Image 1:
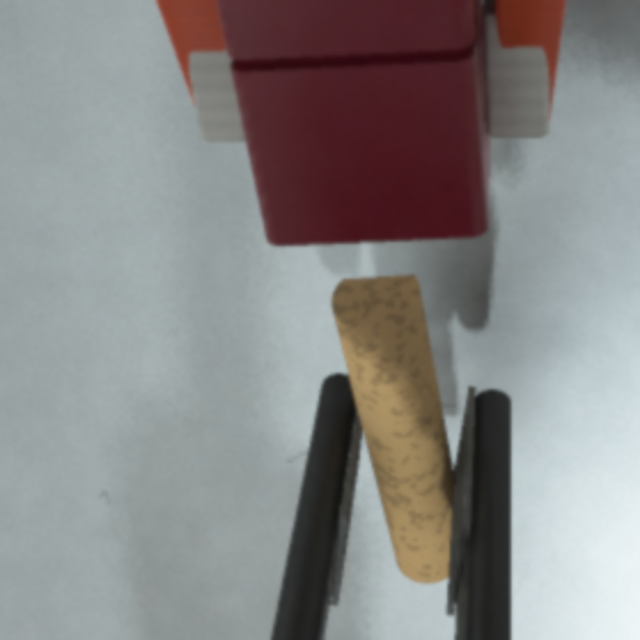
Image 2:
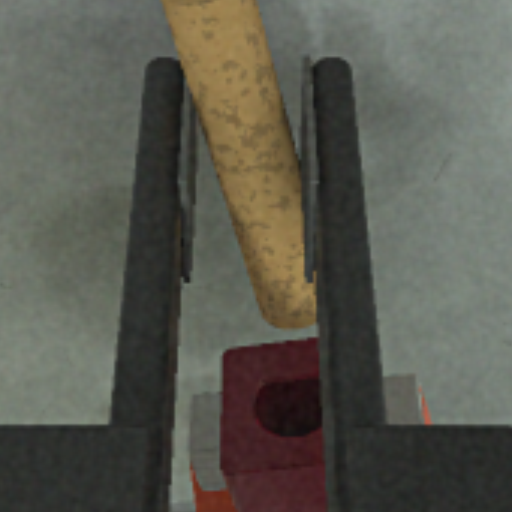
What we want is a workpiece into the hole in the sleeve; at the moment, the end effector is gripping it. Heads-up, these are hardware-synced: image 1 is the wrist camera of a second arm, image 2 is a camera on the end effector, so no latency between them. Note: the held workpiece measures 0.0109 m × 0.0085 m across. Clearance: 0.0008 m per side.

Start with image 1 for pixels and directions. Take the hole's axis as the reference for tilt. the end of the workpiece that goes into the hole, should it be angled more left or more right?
right
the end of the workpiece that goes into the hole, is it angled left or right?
left
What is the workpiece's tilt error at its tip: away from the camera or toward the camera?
The tip is off by 5° toward the camera.
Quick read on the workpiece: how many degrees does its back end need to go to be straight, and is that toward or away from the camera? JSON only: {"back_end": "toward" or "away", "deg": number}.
{"back_end": "toward", "deg": 5}
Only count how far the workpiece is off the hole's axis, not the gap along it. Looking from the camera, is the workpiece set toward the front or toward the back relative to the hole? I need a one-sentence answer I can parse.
It is set toward the back.
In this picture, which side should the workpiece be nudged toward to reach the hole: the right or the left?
It should be nudged toward the right.
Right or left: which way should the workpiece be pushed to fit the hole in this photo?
It should be pushed to the right.
